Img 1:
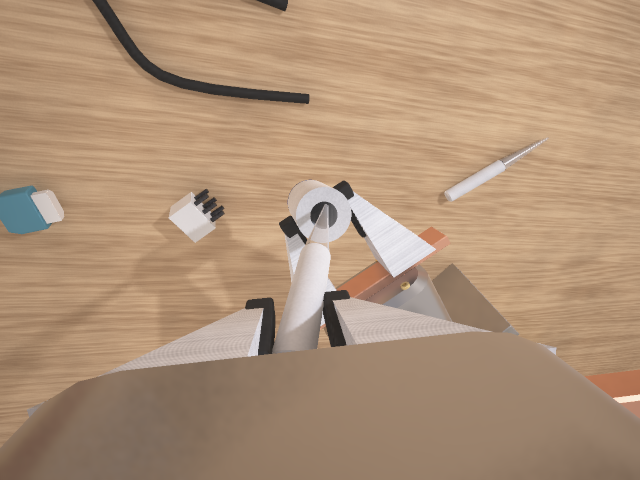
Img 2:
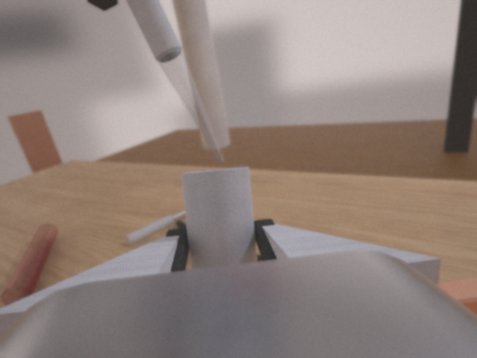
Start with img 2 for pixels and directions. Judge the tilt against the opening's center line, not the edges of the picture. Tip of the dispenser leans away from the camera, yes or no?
Yes
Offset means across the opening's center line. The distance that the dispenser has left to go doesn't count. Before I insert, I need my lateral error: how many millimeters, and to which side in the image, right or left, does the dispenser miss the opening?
2.7 mm, right
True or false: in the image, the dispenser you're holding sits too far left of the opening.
False
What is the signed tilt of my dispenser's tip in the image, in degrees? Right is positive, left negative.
20.7°
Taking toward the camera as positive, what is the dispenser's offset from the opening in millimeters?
-3.5 mm
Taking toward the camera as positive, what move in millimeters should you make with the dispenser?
3.5 mm
